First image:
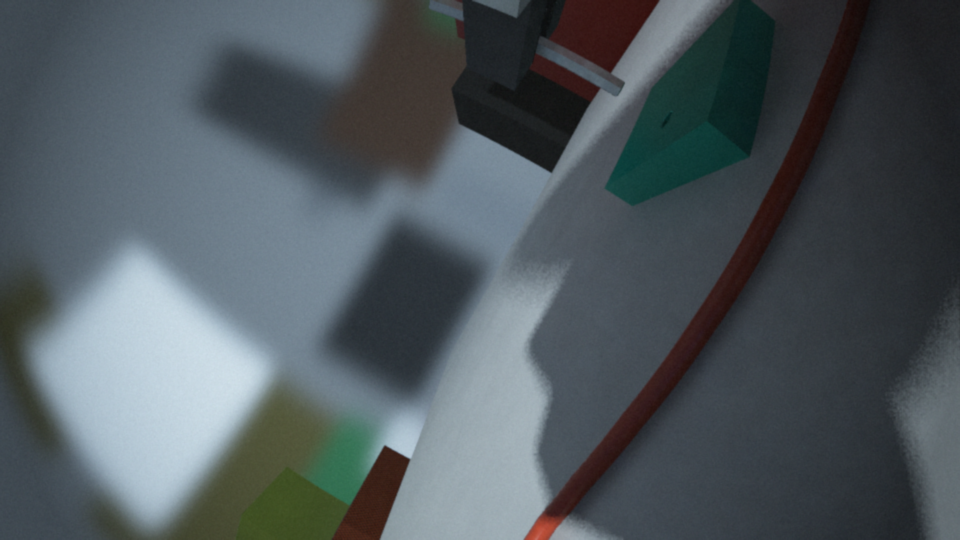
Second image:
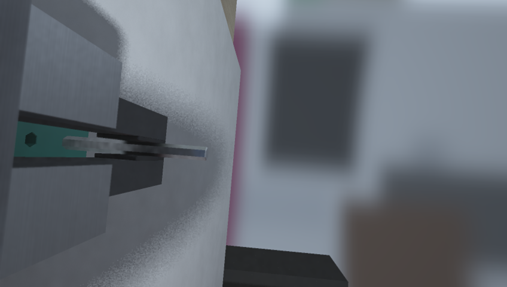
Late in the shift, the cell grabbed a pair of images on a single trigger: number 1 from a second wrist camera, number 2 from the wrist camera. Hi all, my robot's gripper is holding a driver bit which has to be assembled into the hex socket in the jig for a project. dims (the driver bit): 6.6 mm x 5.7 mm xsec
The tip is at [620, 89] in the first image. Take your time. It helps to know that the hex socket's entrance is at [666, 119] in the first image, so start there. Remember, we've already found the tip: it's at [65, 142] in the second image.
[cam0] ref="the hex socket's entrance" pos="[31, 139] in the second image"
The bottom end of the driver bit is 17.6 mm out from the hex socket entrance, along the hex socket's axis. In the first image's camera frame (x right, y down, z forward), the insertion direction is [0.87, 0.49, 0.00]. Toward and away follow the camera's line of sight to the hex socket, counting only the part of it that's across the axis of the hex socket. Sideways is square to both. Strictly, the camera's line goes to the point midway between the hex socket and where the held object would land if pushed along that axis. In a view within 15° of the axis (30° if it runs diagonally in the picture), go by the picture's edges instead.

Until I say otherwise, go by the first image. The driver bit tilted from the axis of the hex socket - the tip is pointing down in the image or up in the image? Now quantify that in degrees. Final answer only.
0 deg

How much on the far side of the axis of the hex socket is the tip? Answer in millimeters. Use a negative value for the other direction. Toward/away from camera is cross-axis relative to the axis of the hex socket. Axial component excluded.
0

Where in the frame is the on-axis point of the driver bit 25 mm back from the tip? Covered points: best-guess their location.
[551, 51]

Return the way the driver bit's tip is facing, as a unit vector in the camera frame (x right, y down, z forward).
[0.87, 0.49, 0.00]

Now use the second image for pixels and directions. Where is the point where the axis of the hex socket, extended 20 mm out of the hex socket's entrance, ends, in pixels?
[70, 142]

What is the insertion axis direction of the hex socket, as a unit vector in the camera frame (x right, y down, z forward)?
[-1.00, -0.07, 0.06]

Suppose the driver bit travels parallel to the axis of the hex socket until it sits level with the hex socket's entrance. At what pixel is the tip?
[31, 139]

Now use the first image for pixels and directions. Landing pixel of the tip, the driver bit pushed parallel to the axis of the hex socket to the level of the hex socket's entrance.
[666, 119]
